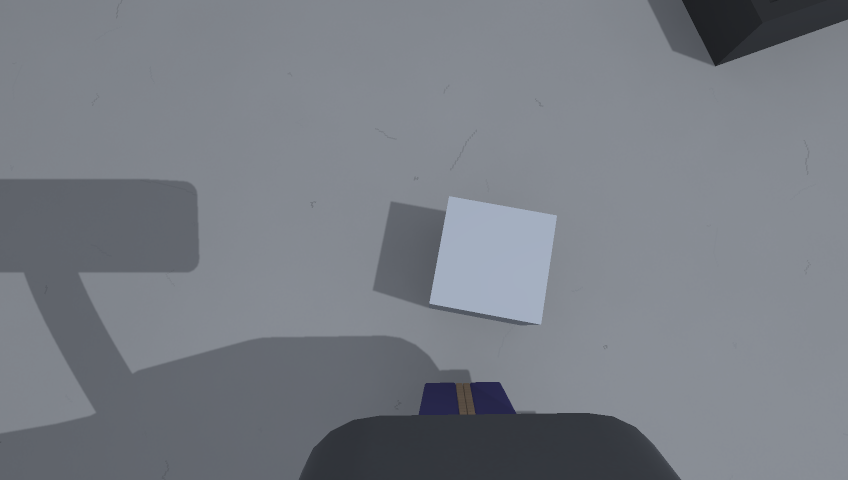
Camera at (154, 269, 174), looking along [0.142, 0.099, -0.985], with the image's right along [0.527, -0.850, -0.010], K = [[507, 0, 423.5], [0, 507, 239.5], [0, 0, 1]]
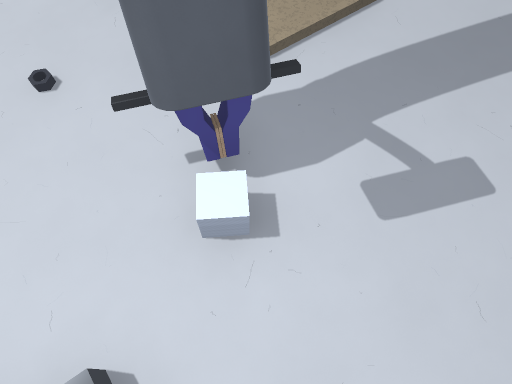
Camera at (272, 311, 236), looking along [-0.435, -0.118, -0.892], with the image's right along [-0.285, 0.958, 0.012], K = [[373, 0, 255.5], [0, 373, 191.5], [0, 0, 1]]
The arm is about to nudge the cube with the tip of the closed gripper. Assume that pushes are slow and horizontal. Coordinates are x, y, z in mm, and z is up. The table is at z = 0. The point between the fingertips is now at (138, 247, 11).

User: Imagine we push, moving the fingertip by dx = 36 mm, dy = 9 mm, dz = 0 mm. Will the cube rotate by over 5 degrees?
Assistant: Yes.

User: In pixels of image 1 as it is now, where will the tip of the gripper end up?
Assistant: (498, 297)

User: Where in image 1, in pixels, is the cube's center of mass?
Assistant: (487, 265)

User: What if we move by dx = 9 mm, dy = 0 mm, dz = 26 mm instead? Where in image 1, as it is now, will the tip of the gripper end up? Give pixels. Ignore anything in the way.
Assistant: (487, 396)
